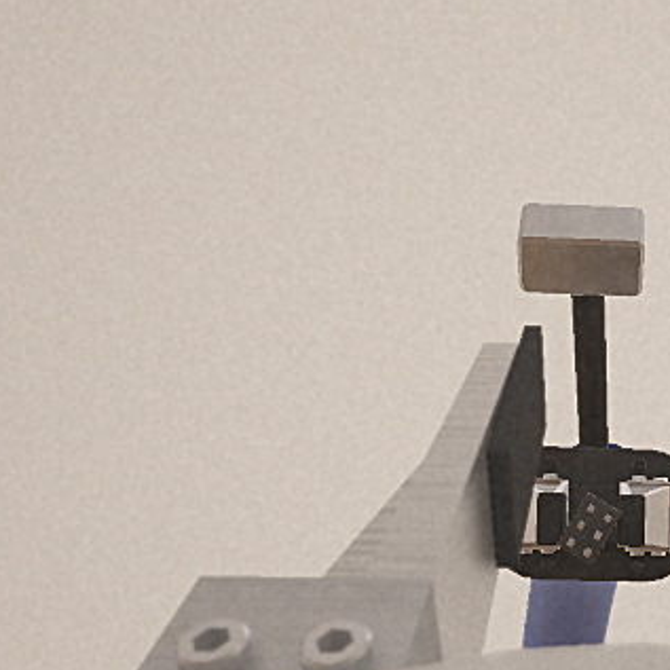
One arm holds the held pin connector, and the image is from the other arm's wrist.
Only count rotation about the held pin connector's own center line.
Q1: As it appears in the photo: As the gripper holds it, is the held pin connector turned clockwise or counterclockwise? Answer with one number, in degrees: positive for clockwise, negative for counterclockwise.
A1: 29
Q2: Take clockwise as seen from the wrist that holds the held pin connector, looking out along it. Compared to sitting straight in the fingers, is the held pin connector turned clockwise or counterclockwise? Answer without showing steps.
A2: Counterclockwise
